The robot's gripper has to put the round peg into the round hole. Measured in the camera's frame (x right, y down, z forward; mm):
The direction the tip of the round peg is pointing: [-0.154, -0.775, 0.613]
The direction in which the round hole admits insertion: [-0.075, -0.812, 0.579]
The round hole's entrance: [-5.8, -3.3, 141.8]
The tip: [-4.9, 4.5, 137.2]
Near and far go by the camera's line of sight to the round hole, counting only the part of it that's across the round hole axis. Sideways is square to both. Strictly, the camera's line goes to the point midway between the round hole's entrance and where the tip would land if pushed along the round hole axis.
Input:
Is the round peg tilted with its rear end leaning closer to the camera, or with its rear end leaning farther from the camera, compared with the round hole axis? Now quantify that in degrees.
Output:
Closer, 3°
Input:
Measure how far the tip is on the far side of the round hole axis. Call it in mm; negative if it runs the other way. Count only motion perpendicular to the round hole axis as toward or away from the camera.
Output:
0.8
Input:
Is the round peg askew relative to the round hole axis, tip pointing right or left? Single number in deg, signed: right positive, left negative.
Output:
-5
